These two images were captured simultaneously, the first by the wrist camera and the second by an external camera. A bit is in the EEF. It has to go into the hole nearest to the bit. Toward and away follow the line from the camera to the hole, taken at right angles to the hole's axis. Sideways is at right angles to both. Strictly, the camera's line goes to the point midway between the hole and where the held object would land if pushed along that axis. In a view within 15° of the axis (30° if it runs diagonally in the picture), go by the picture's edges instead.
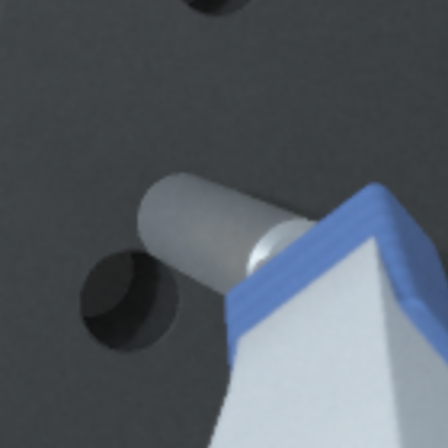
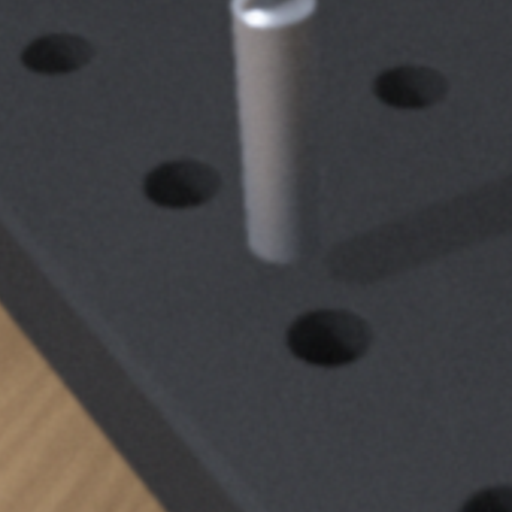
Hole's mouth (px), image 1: x=131, y=301
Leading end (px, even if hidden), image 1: x=178, y=217
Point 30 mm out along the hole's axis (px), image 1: x=226, y=370
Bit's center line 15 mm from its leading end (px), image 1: x=232, y=242
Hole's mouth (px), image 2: x=330, y=335
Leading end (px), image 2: x=286, y=244
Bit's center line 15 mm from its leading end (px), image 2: x=280, y=130
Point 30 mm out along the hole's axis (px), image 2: x=315, y=107
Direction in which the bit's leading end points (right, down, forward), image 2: [0.03, 0.75, 0.66]
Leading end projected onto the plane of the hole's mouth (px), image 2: x=290, y=288
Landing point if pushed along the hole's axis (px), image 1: x=160, y=208
